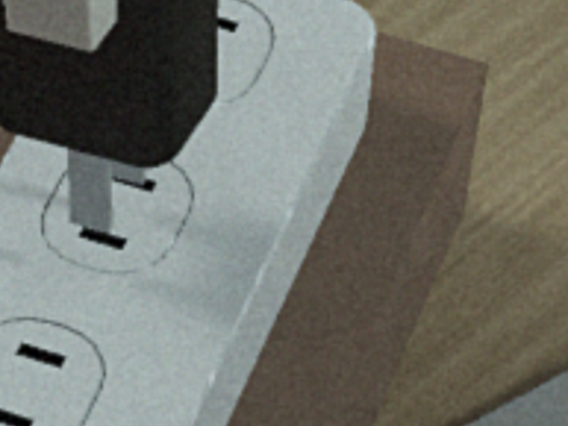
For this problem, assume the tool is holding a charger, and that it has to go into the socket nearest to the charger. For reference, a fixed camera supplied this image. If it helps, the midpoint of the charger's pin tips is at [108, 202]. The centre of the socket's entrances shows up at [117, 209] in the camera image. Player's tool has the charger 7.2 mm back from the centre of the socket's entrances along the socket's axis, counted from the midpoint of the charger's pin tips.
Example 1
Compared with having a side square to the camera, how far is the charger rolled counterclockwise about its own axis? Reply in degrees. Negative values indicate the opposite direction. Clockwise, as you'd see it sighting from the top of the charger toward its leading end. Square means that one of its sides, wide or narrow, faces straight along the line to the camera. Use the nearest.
-24
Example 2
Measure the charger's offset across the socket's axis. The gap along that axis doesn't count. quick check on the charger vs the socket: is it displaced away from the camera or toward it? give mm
toward the camera, 5.4 mm
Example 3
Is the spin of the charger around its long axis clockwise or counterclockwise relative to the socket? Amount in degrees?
2° clockwise
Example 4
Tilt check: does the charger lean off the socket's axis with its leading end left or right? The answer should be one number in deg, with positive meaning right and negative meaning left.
+1
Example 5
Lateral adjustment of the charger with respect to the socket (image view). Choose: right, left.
Right
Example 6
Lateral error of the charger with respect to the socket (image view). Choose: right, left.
Left
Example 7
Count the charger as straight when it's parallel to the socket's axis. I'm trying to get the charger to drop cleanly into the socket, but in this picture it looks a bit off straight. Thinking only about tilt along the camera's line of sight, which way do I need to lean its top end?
Toward the camera
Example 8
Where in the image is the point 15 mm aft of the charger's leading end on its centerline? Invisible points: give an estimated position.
[106, 120]
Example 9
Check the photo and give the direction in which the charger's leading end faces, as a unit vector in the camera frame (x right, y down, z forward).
[-0.05, 0.67, 0.74]
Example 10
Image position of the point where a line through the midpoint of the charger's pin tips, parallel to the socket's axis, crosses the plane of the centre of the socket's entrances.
[108, 235]
